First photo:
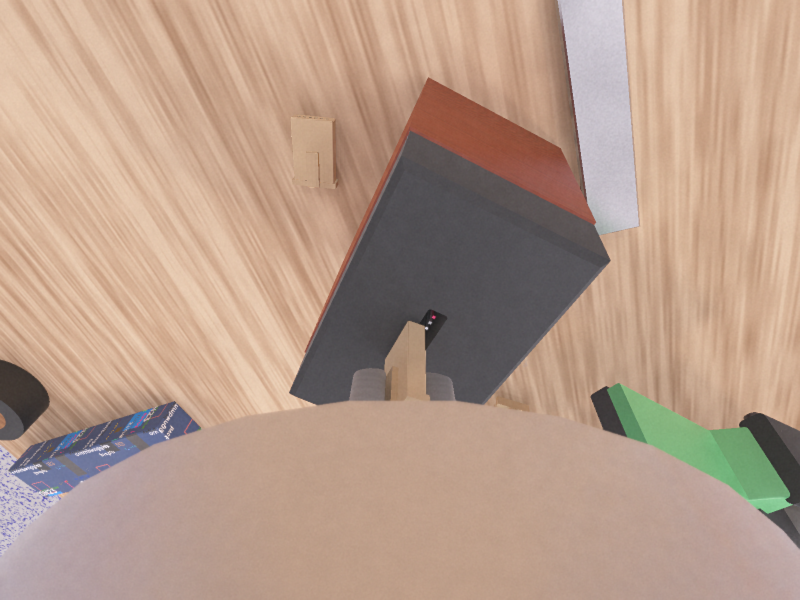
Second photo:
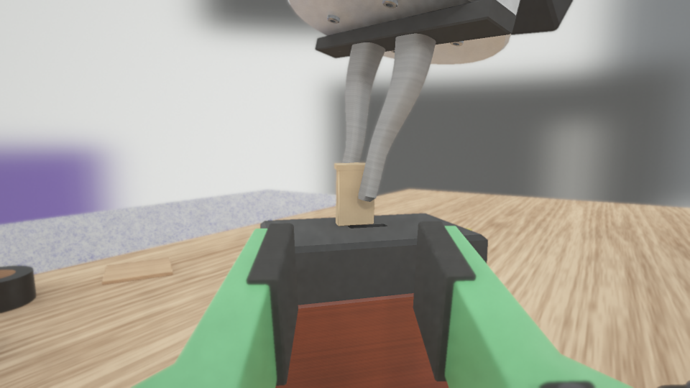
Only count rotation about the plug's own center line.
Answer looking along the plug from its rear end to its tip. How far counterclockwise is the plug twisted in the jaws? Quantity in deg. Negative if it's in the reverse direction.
-19
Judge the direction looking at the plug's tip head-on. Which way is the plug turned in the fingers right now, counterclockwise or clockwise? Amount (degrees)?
19° counterclockwise
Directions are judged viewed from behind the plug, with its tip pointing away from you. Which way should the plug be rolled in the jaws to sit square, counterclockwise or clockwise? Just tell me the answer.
counterclockwise
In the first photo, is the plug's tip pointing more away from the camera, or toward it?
away
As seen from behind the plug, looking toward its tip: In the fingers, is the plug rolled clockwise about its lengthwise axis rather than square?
yes
